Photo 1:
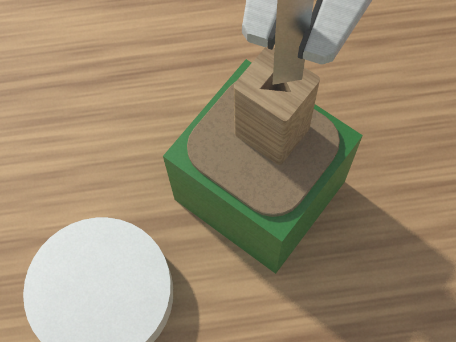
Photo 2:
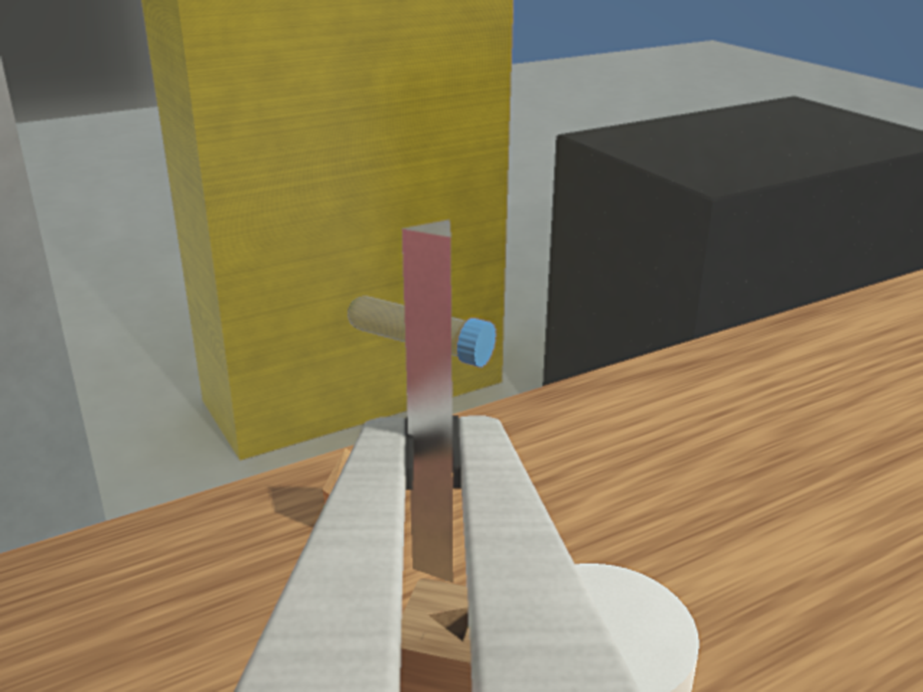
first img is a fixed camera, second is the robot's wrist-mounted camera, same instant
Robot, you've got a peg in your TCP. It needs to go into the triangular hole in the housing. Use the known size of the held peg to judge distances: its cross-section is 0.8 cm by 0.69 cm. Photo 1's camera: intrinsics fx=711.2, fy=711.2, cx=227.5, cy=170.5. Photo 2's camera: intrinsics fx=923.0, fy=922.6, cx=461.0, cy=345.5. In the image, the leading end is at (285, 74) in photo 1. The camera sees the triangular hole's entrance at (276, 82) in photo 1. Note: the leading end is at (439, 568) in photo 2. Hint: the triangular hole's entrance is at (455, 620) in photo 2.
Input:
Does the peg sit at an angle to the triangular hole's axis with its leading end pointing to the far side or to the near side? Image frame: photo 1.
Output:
far side
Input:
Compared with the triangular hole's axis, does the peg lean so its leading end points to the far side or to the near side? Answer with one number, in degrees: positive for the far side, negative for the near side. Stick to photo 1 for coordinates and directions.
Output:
3
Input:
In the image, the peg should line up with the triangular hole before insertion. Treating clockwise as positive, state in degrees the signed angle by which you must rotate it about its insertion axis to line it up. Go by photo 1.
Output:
+17°
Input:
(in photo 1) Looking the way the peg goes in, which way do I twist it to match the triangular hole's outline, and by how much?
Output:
Clockwise, 17°
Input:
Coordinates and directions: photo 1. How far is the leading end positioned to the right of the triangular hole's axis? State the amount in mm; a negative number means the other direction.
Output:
2
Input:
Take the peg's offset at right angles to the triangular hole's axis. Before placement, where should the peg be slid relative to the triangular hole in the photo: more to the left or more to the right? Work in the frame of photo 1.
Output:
It should be slid more to the left.
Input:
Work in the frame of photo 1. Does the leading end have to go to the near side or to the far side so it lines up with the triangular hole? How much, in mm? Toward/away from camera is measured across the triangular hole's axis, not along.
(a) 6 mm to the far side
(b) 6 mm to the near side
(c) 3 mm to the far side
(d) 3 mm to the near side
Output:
c
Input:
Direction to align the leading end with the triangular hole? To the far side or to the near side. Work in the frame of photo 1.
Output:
far side
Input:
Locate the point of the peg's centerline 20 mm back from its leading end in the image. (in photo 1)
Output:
(289, 37)
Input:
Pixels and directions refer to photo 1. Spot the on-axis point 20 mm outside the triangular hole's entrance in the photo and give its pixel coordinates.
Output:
(280, 44)
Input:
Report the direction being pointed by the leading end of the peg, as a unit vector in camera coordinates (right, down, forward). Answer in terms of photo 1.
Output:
[0.03, 0.31, 0.95]
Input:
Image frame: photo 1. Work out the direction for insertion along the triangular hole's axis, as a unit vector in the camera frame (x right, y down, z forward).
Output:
[0.02, 0.36, 0.93]
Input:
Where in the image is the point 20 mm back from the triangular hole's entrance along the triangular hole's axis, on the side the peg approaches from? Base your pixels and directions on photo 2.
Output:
(455, 531)
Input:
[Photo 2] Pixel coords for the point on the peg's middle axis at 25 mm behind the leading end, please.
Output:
(437, 443)
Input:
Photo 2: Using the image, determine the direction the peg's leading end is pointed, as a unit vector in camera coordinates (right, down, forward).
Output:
[0.00, 0.91, 0.42]
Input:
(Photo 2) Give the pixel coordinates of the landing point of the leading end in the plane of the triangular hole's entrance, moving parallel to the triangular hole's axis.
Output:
(439, 611)
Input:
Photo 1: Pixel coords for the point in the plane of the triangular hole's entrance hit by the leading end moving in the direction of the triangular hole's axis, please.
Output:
(283, 91)
